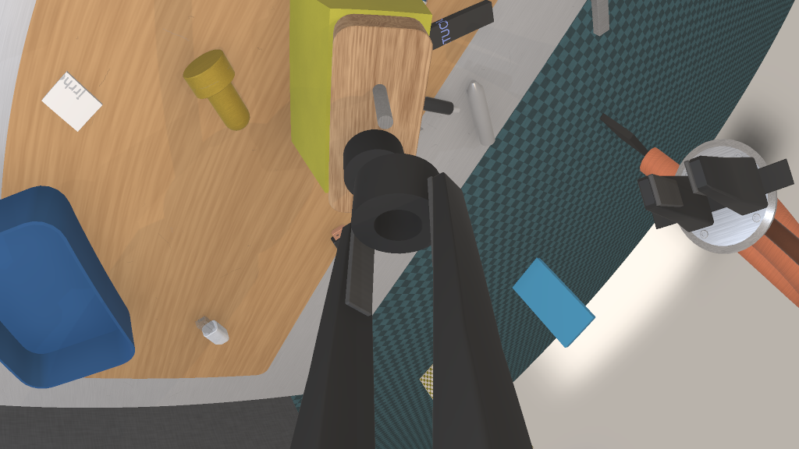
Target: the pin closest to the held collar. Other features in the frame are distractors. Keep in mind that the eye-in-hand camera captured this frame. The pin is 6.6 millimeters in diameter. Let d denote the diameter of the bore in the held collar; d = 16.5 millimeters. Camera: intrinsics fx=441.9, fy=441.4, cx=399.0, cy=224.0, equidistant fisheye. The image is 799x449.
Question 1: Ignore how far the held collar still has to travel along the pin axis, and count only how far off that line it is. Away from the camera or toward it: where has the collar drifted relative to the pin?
Away from it

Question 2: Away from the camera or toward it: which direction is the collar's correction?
Toward the camera.

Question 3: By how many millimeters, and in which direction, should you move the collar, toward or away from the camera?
6.9 mm toward the camera

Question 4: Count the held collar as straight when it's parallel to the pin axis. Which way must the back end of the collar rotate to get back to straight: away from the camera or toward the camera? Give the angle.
Toward the camera, 7°

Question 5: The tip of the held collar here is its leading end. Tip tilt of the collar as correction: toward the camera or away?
As correction, the tip should be tilted 7° away from the camera.

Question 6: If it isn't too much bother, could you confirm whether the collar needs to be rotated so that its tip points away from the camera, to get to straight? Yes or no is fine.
Yes

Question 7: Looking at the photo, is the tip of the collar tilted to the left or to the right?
To the right.

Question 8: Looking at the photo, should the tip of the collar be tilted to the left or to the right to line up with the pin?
To the left.

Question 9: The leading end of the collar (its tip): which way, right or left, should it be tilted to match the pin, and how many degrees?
Left, 8°
